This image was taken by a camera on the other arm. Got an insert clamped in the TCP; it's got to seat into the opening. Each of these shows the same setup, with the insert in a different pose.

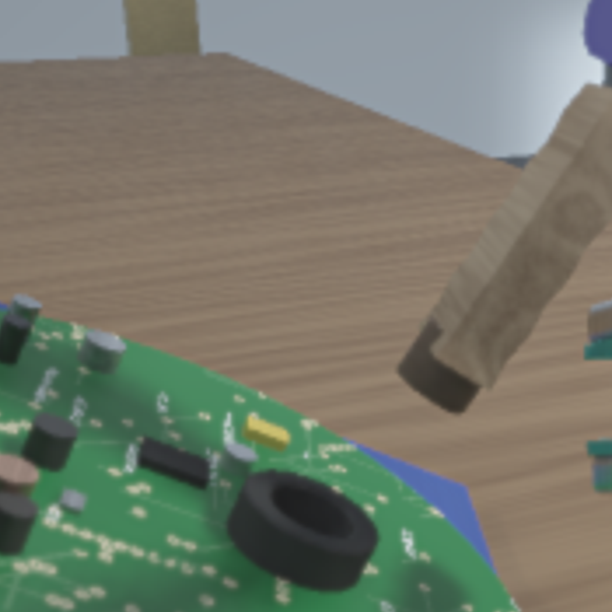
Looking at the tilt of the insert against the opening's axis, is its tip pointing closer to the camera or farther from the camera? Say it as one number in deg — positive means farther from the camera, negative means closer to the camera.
-6
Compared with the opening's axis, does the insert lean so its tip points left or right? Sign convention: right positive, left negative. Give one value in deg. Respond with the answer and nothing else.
-7
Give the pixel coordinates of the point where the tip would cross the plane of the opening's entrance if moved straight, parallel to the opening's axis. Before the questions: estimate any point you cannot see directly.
[368, 509]

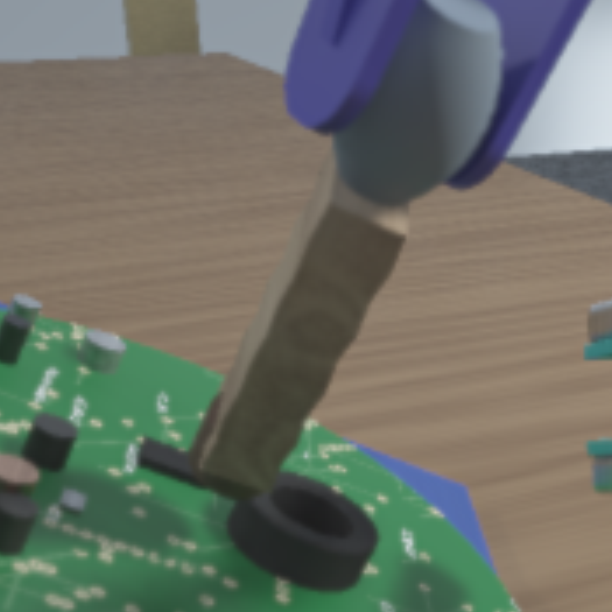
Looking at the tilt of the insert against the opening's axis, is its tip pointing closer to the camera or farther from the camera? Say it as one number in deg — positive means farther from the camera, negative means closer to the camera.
20
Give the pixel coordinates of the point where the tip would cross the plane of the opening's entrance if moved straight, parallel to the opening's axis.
[217, 493]

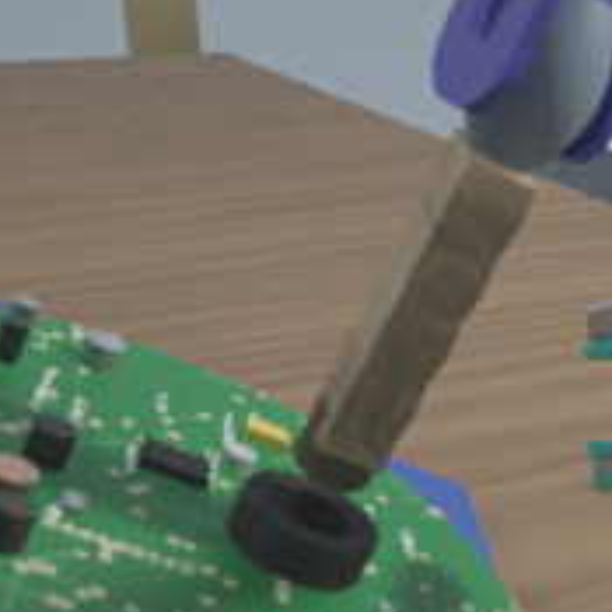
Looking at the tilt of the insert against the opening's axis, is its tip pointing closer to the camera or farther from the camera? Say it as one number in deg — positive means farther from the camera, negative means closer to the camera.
5
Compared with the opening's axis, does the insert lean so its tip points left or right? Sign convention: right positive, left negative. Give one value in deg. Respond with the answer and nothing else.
-2
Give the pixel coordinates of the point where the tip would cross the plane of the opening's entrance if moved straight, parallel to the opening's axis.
[306, 514]

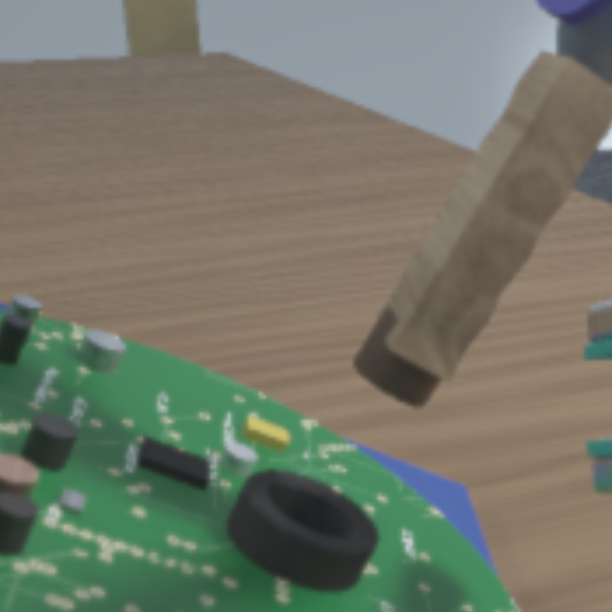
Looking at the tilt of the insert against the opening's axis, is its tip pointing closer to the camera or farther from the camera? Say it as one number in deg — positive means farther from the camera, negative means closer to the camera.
-4
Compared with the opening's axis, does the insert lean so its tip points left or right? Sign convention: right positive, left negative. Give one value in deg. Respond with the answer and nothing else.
-5
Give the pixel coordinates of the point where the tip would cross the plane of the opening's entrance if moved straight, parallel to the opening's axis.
[325, 509]

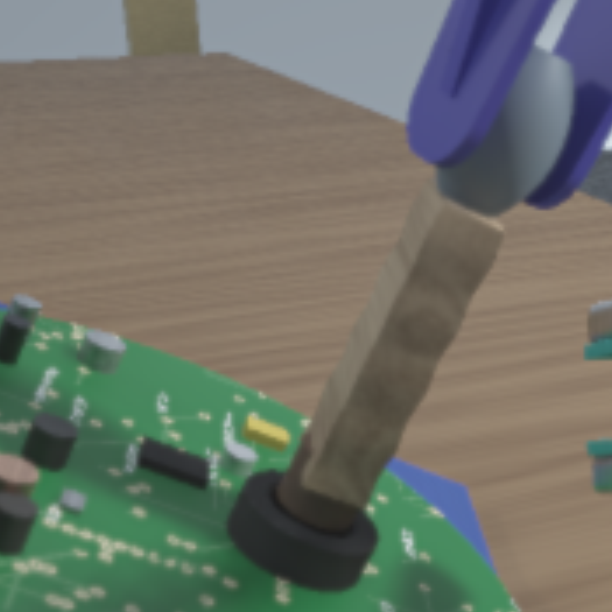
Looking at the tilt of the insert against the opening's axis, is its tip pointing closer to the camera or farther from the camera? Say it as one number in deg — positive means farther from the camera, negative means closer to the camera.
0
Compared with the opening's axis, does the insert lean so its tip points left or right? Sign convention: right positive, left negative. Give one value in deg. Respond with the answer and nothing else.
0
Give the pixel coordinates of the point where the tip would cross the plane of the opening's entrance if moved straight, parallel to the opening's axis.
[314, 508]

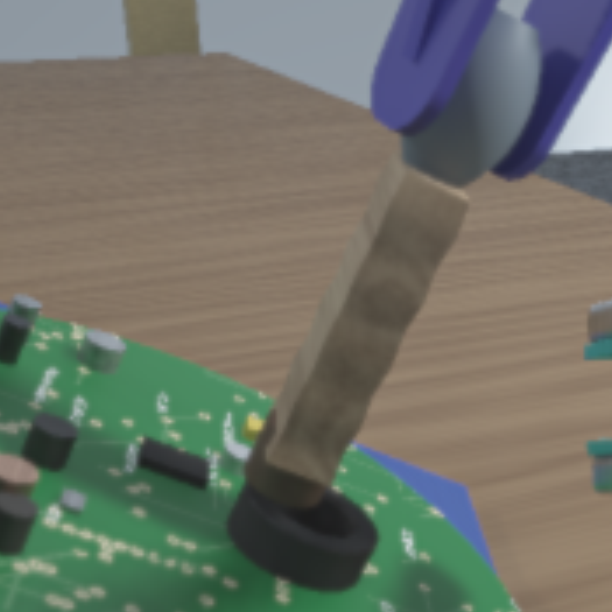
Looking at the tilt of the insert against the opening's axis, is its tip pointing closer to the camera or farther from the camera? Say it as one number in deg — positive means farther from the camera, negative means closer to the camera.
0
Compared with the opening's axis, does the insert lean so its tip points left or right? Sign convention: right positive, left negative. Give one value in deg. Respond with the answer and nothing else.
0
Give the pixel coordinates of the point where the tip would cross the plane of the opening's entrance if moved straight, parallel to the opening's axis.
[275, 495]

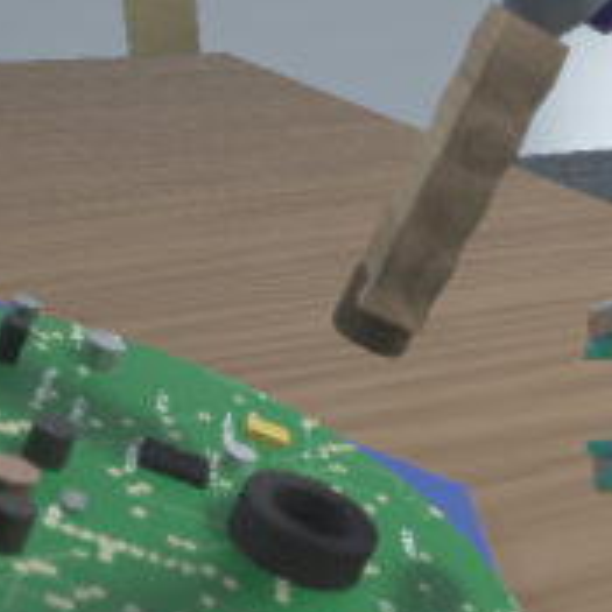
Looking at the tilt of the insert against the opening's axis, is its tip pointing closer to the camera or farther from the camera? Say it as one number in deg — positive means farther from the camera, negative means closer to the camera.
2
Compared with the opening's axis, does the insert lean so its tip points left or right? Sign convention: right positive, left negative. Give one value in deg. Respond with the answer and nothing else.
-1
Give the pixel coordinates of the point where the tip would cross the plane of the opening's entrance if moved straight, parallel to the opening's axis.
[302, 470]

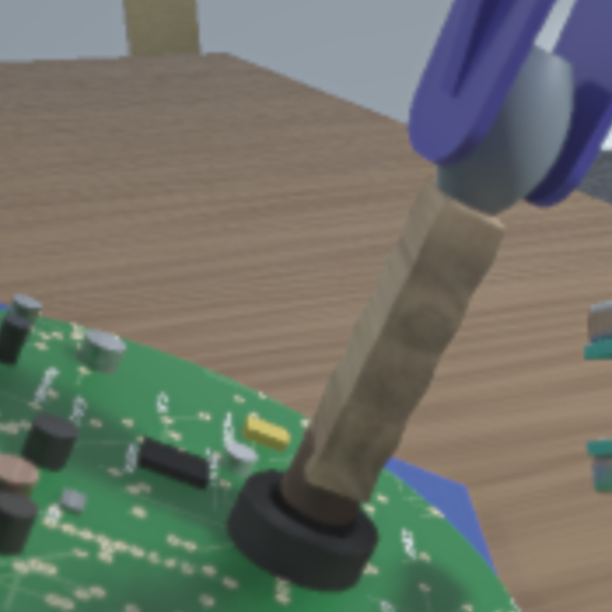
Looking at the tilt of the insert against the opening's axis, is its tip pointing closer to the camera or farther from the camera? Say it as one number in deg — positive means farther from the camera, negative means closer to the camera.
0
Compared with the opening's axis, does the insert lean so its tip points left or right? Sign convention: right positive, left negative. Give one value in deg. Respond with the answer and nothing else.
0
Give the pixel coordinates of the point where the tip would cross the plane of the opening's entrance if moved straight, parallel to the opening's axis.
[316, 503]
